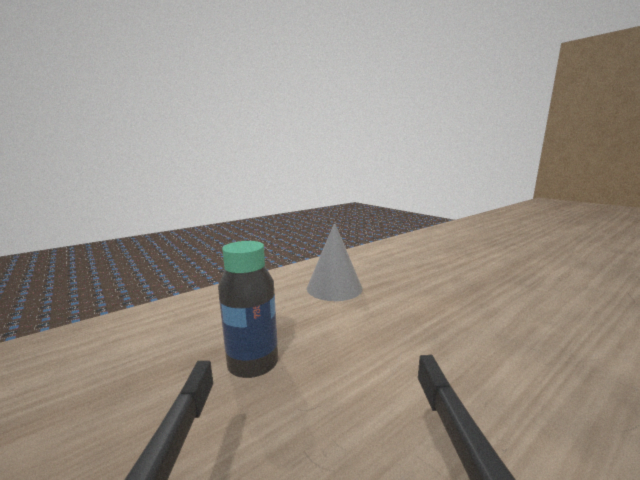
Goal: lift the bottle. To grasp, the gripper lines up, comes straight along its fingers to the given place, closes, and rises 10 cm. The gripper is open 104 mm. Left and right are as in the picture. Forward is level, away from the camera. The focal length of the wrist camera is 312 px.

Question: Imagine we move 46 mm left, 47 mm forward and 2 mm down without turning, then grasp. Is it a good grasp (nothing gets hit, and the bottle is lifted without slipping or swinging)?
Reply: No.

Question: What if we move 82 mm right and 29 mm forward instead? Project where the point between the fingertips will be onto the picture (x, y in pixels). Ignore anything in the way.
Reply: [454, 334]

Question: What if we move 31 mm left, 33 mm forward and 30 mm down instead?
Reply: [268, 374]

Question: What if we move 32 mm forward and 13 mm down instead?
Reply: [316, 352]

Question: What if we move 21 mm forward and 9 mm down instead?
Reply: [316, 357]

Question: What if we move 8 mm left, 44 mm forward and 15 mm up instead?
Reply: [303, 302]

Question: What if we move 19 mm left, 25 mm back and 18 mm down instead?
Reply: [272, 441]

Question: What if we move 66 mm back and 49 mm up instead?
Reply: [310, 382]
